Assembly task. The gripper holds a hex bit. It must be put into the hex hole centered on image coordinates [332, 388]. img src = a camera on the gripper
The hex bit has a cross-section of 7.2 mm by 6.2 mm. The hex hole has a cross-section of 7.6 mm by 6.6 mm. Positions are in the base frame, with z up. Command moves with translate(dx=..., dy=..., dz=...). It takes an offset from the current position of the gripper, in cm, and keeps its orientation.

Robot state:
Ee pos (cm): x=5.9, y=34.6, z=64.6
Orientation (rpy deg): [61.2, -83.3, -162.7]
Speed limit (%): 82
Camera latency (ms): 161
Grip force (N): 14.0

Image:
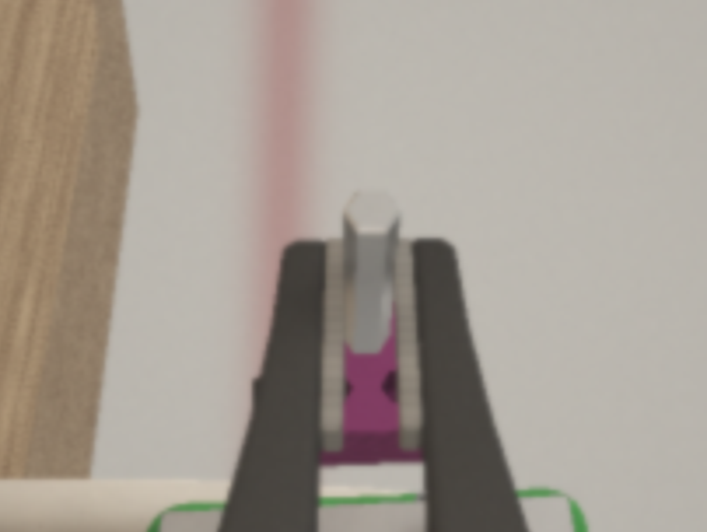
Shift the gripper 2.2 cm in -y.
translate(dx=0.0, dy=-2.2, dz=0.0)
